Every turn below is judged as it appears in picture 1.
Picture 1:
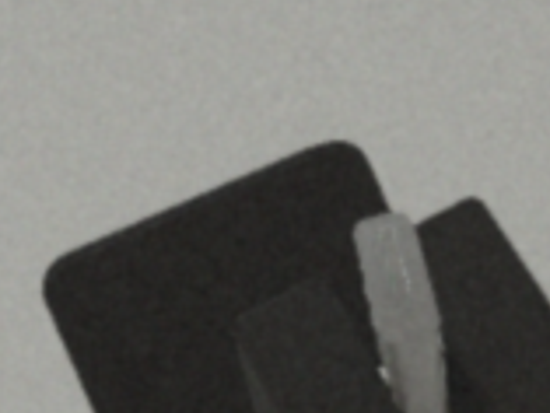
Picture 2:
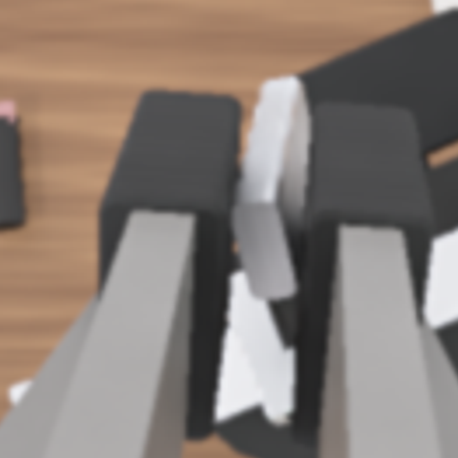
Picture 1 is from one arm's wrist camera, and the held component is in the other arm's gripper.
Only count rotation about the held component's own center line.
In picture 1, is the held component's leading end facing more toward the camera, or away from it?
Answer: toward
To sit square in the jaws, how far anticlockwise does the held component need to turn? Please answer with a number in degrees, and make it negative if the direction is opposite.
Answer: 16
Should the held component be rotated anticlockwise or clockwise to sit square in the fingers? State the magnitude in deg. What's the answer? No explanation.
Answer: anticlockwise, 16°
